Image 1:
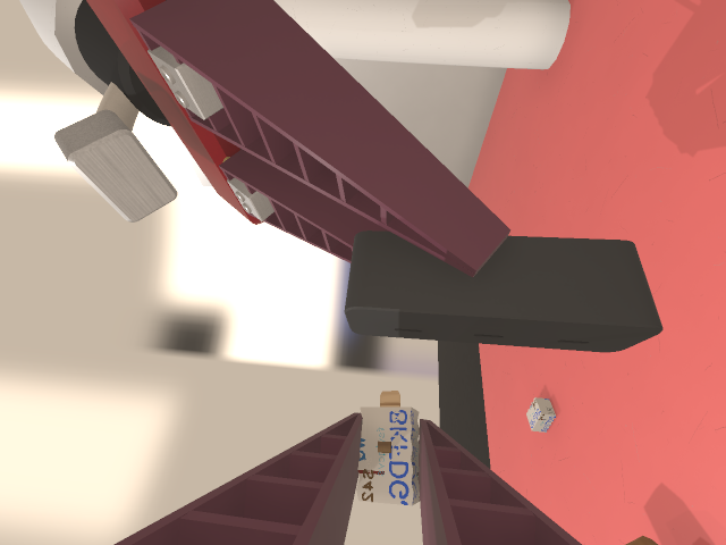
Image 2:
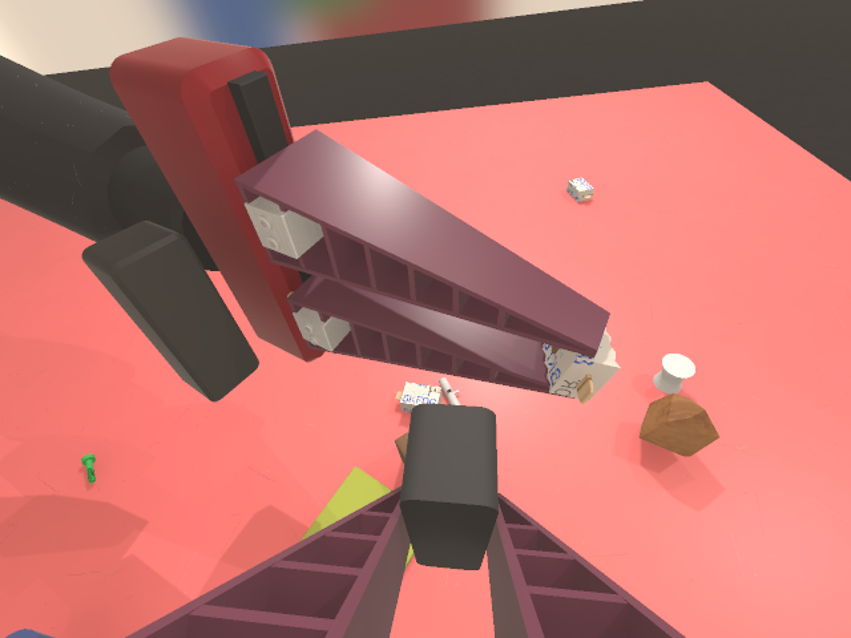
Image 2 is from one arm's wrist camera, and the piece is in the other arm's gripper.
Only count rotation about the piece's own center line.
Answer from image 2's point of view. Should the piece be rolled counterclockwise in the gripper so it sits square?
Yes
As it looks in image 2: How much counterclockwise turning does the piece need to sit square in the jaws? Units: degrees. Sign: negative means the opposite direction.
14
